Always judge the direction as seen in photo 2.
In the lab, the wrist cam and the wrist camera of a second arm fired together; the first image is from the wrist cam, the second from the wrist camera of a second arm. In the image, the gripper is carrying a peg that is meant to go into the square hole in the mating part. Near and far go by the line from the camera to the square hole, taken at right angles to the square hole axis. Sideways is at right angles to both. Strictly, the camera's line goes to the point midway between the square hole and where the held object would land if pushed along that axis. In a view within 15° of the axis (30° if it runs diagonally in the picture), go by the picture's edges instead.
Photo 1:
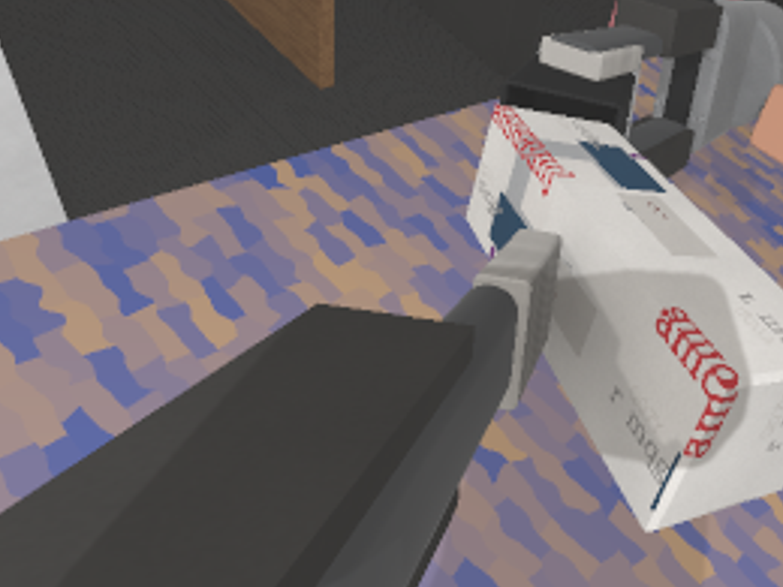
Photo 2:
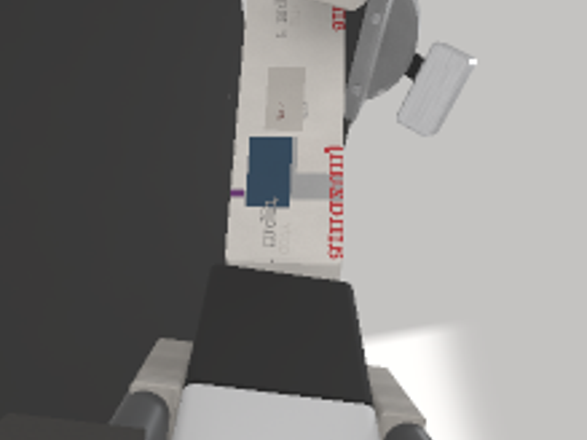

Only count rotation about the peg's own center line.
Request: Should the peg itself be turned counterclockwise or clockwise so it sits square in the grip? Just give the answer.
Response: Clockwise
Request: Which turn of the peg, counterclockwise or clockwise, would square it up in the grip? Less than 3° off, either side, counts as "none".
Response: Clockwise
